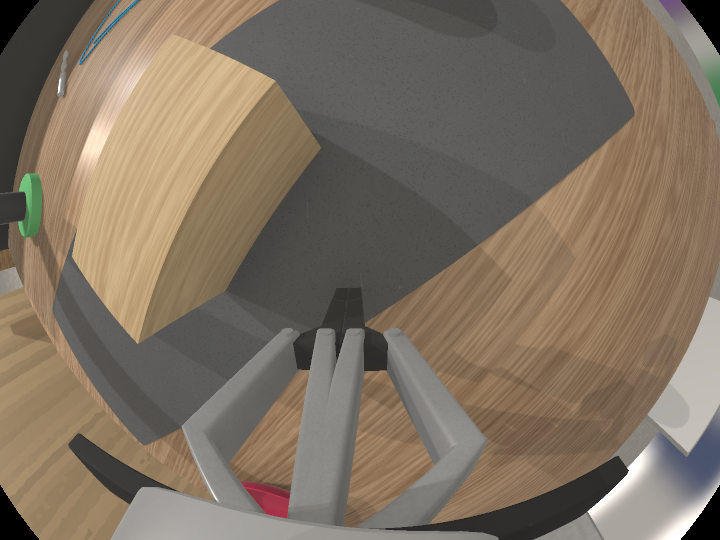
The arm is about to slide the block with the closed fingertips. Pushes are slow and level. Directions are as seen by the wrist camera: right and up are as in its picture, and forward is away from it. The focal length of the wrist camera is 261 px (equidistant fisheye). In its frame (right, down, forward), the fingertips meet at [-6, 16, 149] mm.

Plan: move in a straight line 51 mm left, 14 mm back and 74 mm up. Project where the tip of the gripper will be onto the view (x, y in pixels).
[260, 169]

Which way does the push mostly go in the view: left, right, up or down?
up

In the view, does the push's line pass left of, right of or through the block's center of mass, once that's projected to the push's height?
Right of it

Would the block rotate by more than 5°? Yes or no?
Yes
